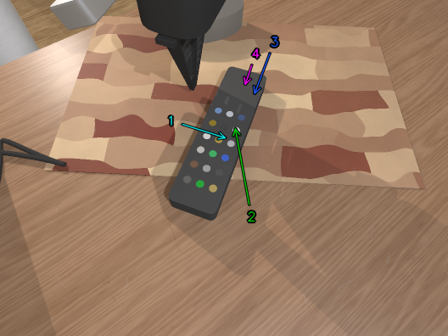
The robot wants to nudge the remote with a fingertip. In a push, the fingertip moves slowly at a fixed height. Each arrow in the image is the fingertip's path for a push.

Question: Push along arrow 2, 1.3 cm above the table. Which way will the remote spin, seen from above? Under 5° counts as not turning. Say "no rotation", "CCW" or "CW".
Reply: no rotation
